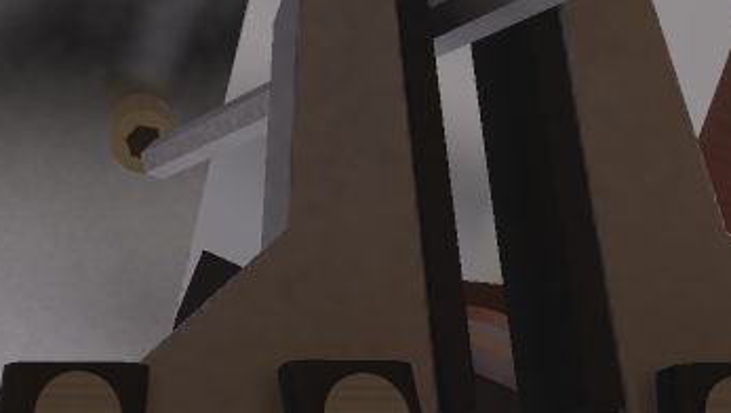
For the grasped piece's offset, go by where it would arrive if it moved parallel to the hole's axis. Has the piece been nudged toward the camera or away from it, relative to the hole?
Toward it
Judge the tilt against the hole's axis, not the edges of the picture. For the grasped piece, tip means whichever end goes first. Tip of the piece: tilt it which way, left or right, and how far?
22° to the right
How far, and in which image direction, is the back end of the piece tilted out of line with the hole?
22° to the right
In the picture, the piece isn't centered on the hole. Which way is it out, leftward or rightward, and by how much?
Rightward, 1 mm
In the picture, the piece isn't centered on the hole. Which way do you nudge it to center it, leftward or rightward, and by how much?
Leftward, 1 mm
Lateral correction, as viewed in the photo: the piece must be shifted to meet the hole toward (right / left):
Left
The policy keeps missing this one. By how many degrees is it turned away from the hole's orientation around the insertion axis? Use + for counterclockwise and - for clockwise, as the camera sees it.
-8°
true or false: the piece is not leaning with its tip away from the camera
false
